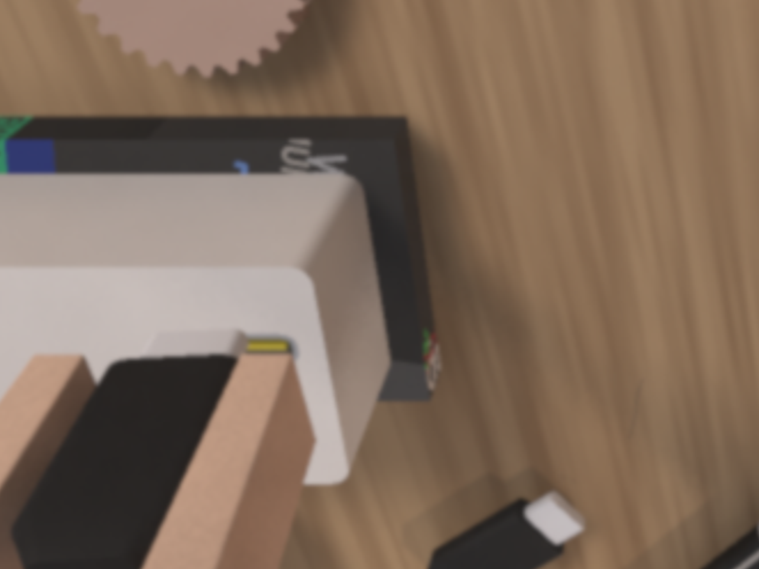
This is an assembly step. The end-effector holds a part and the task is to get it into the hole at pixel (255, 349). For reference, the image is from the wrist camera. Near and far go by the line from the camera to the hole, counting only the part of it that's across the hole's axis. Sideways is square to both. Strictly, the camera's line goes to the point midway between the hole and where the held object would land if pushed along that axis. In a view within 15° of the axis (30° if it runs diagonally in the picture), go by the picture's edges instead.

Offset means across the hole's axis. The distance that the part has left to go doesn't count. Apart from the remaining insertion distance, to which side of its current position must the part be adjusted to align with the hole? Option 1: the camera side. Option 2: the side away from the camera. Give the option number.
2
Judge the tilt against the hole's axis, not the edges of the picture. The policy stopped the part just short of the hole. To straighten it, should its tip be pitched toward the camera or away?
Its tip should be pitched toward the camera.
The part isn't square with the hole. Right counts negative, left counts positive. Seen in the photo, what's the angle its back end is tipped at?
-4°
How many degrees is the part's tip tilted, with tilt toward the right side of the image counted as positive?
-4°
